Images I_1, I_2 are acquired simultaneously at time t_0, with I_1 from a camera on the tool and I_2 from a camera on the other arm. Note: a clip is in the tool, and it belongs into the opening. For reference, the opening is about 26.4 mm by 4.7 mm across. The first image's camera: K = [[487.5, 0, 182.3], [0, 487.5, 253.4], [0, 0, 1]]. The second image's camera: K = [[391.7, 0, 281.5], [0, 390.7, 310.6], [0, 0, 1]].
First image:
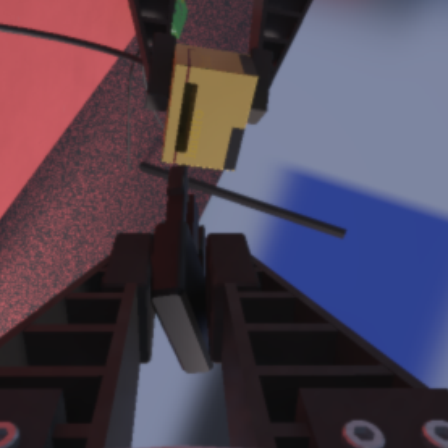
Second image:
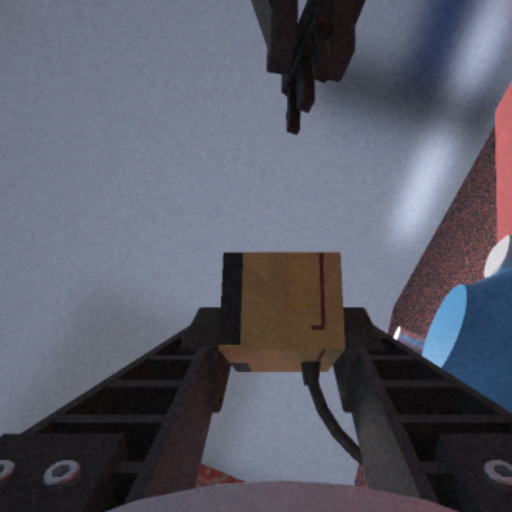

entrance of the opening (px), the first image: x=185, y=119
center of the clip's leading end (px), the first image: x=188, y=201
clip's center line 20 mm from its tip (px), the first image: x=186, y=257
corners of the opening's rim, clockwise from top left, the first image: x=184, y=81, x=198, y=84, x=186, y=153, x=174, y=151
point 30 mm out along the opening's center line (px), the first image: x=186, y=158
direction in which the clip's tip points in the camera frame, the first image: [0.03, -0.73, 0.68]
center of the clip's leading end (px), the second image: x=306, y=105
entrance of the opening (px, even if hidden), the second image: x=308, y=279
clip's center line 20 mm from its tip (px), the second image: x=305, y=67
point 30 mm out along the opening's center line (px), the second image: x=307, y=190
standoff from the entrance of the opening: 59.8 mm
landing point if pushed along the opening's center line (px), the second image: x=309, y=275
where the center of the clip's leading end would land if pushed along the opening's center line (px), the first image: x=186, y=111

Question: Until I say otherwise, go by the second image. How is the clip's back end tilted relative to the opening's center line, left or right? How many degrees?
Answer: 0°

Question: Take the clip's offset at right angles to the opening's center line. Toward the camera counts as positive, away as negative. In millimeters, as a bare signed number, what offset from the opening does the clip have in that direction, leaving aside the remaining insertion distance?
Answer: 3.0

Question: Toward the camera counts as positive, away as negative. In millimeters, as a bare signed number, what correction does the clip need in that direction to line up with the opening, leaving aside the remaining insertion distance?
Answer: -3.0

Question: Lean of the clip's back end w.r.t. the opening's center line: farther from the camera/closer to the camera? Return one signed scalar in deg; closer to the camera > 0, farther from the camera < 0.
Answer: -9

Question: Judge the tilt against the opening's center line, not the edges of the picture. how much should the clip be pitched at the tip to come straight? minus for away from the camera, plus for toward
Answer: -9°

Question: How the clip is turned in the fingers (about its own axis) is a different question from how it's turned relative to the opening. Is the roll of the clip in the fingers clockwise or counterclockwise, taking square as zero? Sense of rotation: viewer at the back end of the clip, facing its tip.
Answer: counterclockwise

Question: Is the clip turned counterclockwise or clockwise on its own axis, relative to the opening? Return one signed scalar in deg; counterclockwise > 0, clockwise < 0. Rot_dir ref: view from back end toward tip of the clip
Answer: 22

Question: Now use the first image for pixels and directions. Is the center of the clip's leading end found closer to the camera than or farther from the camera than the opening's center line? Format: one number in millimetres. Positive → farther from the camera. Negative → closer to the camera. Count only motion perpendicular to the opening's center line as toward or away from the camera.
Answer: -3.0

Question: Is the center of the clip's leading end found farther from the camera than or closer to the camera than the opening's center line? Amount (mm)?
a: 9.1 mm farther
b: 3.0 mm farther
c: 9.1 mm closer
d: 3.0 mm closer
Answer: d

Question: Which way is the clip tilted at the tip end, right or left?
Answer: Right

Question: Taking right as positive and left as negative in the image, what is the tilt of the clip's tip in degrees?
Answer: 2°
